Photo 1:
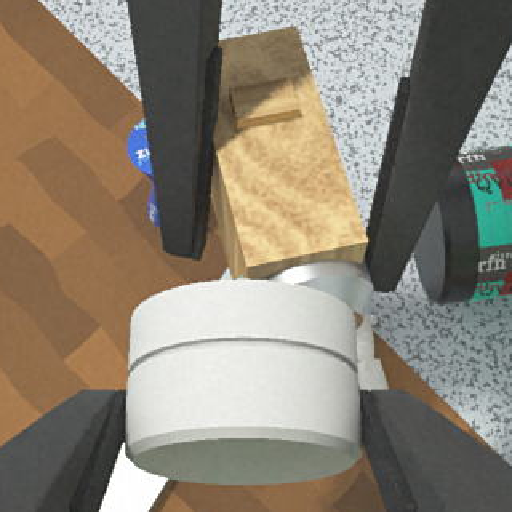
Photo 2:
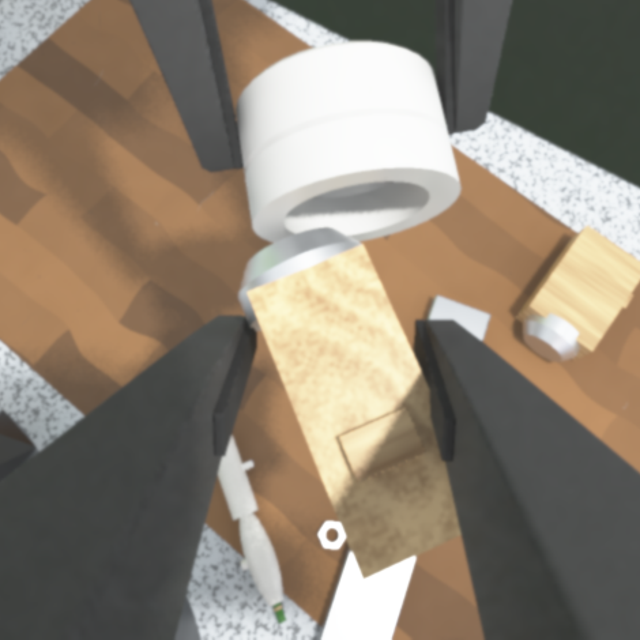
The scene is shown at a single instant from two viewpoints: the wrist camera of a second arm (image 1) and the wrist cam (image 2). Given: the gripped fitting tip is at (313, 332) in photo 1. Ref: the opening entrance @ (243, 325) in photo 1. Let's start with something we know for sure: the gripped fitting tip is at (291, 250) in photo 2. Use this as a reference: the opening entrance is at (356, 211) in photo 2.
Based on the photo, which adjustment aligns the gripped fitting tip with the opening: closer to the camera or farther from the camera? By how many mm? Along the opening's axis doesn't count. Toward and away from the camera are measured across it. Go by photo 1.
closer, 10.2 mm
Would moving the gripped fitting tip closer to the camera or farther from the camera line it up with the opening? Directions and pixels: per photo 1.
closer
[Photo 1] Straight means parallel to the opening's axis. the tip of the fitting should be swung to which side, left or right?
left
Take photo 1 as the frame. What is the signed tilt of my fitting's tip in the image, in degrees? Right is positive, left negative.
13°
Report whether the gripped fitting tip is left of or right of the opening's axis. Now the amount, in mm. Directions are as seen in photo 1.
right, 12.5 mm
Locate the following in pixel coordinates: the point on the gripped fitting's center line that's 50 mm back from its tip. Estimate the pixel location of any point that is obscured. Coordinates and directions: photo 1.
(250, 114)
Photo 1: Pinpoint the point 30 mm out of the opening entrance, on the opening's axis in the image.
(243, 174)
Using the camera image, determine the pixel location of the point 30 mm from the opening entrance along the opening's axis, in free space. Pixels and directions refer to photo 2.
(388, 374)
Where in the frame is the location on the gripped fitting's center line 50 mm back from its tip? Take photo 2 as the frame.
(399, 501)
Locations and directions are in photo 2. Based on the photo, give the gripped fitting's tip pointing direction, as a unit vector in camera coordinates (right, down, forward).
[-0.39, -0.89, 0.25]
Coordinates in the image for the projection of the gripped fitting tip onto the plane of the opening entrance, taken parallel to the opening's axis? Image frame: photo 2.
(290, 238)
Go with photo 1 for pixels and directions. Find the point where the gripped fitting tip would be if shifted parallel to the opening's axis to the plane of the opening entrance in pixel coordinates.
(313, 344)
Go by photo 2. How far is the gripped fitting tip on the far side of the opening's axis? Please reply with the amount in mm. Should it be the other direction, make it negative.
+9.0
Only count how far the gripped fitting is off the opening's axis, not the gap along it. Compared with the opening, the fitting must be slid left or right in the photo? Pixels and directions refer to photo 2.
Right
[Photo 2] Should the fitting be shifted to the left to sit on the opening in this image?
No
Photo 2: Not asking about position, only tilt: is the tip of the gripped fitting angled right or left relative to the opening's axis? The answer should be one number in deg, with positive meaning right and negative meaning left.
-13
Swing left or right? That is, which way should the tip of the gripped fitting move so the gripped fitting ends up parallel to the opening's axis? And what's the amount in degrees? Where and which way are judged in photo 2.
right, 13 deg
